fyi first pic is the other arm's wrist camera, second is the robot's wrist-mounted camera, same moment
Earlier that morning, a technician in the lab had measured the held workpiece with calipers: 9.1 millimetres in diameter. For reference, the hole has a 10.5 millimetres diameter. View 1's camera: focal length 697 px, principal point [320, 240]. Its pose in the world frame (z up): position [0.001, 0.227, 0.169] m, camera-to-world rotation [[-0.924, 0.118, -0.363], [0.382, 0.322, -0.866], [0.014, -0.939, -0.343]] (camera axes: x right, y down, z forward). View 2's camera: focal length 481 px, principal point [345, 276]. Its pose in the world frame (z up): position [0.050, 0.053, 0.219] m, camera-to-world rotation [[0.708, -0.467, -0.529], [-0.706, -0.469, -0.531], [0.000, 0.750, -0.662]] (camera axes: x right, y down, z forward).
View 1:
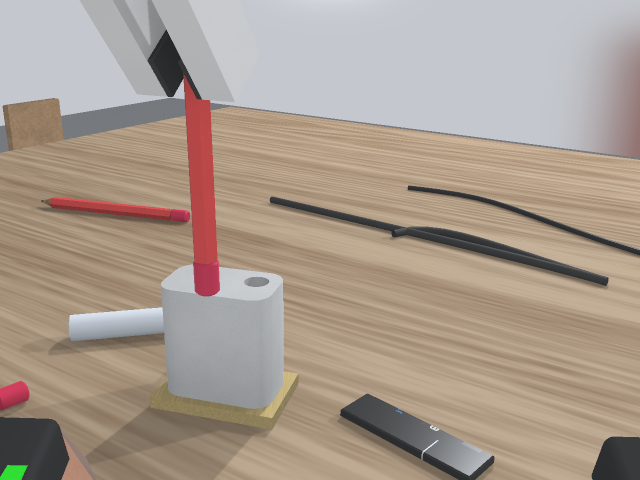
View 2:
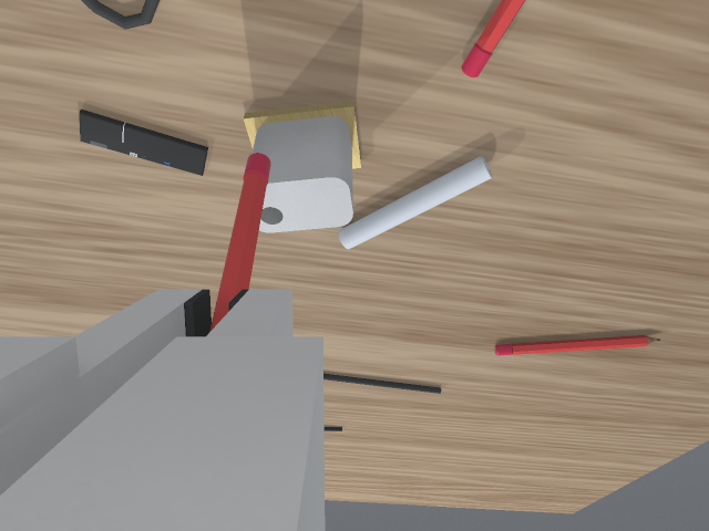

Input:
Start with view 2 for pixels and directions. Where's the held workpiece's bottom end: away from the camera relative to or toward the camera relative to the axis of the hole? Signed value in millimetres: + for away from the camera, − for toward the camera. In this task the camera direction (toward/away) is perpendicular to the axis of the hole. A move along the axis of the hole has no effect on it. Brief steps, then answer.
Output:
View 2: leading end at [259, 161], hole at [271, 215]
View 1: leading end at [207, 292], hole at [256, 281]
Let g be the gap along the axis, d the offset away from view 2's camera, and s the offset to the right in view 2
s ≈ -8.6 mm
In view 2 it looks -19.7 mm out along the axis: 0.67 g + 0.74 d + 0.02 s = -19.7
In view 1 it looks -3.4 mm out along the axis: 0.92 g + 0.29 d + 0.27 s = -3.4
Solving: g = 10.0 mm, d = -35.4 mm
Answer: -35.4
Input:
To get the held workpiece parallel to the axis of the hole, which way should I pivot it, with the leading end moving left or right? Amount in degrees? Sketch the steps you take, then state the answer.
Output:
Leading end at [259, 161]
50 mm back along its center line: [240, 254]
If it were straight, that would be at [240, 255]
The difference has a component of 0.1 px right
At about 3.27 px/mm, that's 0.1 / 3.27 = 0.0 mm
Its rear end leans asin(0.0 / 50) = 0° that way
Answer: 0°
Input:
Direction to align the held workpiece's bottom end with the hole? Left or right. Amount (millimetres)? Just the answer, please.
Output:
Right, 8.6 mm
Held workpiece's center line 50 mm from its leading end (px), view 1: [200, 156]
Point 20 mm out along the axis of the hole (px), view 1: [255, 236]
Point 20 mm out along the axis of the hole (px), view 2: [266, 247]
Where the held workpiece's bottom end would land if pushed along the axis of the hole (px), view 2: [262, 146]
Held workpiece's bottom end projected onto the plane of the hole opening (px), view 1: [208, 317]
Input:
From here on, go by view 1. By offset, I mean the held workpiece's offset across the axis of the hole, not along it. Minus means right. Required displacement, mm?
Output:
-18.8 mm
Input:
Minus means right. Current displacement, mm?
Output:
18.8 mm
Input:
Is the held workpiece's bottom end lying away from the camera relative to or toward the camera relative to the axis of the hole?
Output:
Toward
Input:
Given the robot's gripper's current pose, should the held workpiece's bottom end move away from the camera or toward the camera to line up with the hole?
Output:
Away
